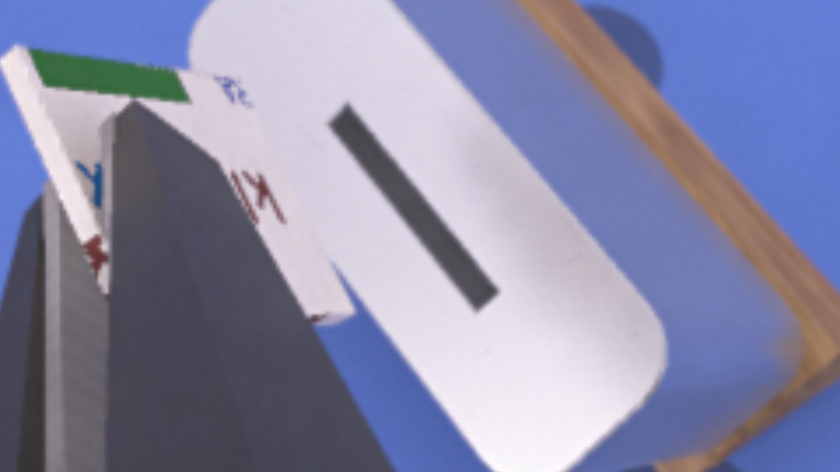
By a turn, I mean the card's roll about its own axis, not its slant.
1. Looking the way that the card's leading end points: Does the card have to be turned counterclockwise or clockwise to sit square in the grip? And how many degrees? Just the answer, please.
counterclockwise, 12°
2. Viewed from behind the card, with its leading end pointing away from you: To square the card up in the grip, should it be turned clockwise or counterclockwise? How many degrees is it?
counterclockwise, 12°
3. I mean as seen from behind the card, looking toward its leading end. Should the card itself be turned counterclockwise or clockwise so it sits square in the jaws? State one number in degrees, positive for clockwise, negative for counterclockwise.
-12
